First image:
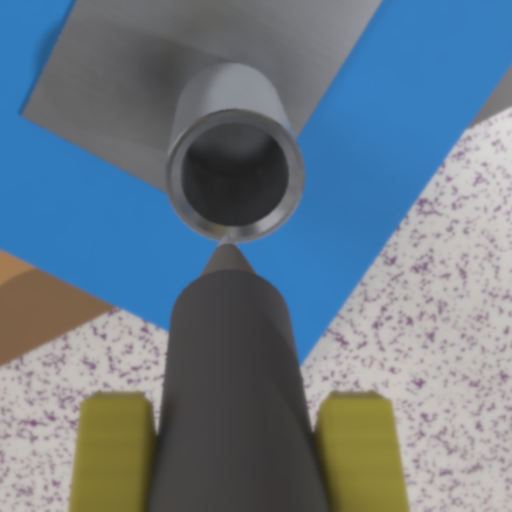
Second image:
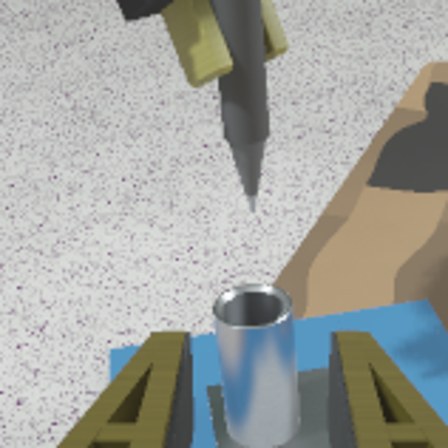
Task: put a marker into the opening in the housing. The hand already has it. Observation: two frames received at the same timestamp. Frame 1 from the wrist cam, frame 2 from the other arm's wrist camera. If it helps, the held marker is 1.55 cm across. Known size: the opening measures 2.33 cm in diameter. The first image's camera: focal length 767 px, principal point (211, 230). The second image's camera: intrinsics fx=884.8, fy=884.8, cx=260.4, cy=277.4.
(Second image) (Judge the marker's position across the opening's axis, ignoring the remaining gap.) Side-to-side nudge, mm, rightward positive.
-3.0 mm
